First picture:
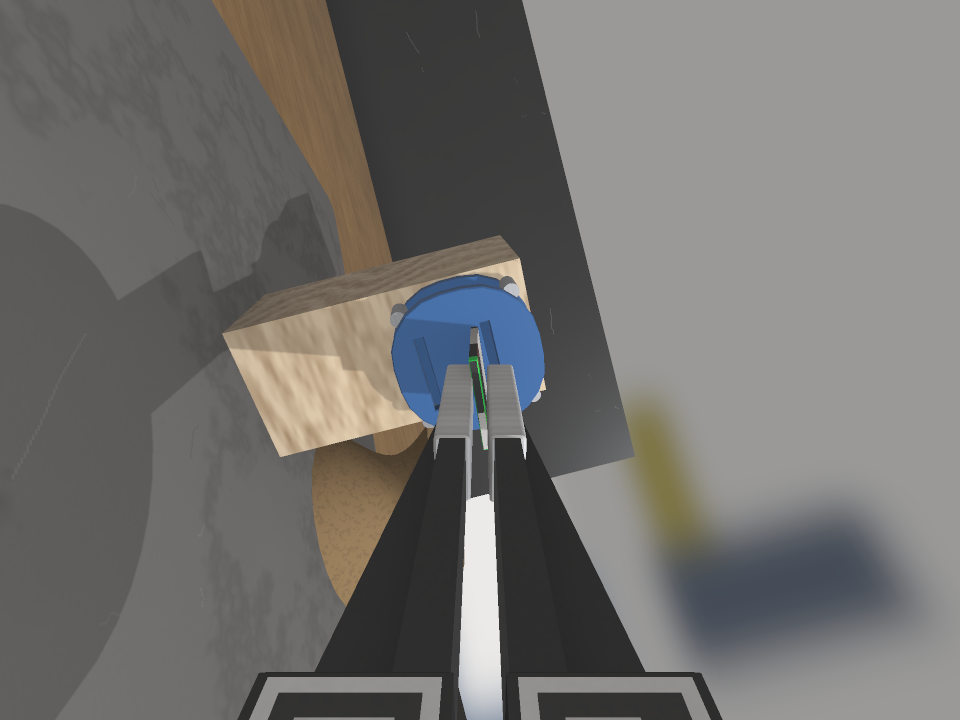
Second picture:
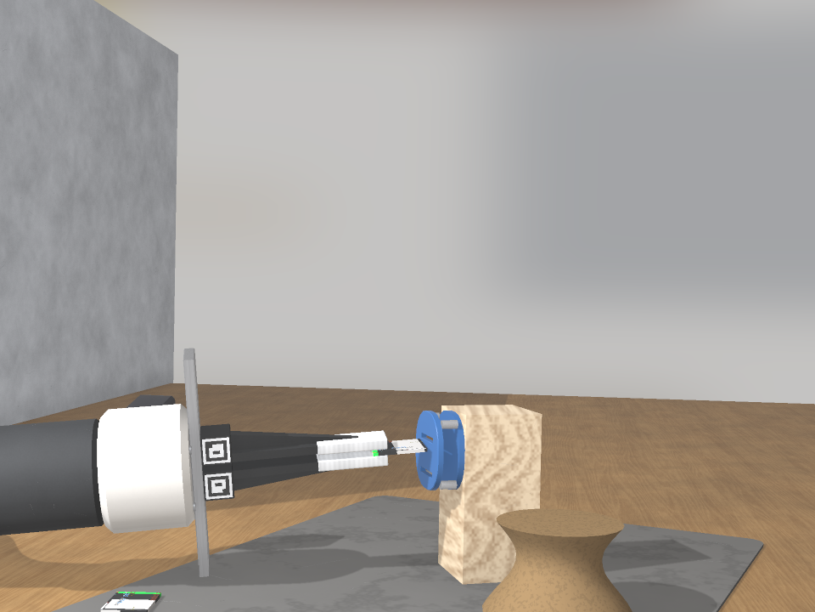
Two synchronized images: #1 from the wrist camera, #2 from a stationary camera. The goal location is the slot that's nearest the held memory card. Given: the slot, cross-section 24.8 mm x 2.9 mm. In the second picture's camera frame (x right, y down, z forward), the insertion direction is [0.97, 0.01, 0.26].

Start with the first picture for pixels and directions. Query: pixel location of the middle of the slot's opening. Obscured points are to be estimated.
[492, 359]
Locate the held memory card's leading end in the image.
[480, 364]
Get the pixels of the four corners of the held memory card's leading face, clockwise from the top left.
[470, 327], [477, 326], [489, 399], [482, 400]
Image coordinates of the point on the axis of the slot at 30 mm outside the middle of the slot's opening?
[507, 404]
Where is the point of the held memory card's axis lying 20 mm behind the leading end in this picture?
[480, 388]
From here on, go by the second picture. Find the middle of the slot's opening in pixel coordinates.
[426, 438]
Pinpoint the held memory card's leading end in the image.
[423, 445]
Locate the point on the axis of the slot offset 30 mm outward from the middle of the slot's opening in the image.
[377, 438]
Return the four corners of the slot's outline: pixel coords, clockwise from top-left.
[421, 432], [432, 438], [432, 443], [420, 437]
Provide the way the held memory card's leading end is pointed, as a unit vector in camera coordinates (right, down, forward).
[0.98, -0.06, 0.16]
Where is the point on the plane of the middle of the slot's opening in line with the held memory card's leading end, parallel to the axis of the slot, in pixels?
[426, 445]
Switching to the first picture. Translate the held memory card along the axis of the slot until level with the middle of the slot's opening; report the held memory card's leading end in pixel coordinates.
[479, 362]
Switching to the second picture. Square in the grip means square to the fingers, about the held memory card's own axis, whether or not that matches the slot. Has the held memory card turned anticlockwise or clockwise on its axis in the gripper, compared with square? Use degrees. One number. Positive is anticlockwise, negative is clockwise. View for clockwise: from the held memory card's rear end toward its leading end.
8
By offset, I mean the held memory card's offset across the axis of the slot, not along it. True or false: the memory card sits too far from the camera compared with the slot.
True
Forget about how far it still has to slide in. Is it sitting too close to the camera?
No
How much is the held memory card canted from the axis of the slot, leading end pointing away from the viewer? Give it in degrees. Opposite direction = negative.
-6
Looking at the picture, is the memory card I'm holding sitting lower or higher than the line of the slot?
lower
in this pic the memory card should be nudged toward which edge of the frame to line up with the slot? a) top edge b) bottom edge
a
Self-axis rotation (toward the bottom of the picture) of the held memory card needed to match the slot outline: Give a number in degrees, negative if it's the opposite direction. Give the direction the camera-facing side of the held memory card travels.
-5
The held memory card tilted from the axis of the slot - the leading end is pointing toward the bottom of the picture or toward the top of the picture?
Up
